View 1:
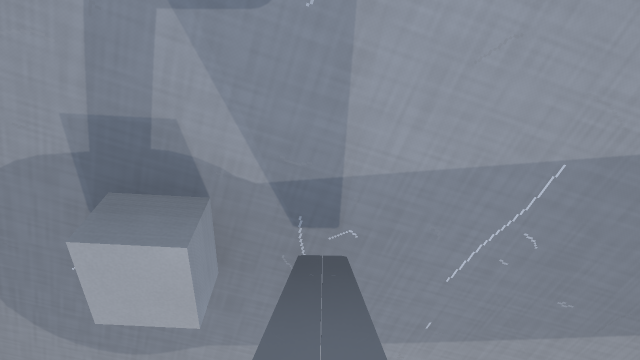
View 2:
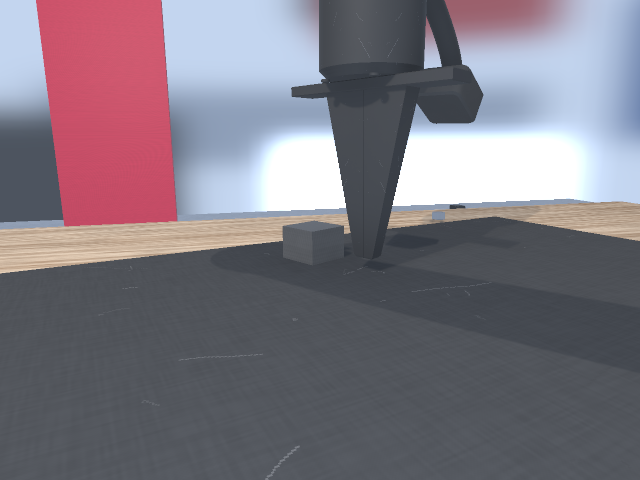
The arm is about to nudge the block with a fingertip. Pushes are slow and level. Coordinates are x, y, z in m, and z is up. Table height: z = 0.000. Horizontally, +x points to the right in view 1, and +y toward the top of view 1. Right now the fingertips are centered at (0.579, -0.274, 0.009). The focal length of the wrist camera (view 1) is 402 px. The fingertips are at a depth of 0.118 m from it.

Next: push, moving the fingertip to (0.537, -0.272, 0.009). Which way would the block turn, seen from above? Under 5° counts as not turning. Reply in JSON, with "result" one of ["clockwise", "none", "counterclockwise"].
{"result": "none"}
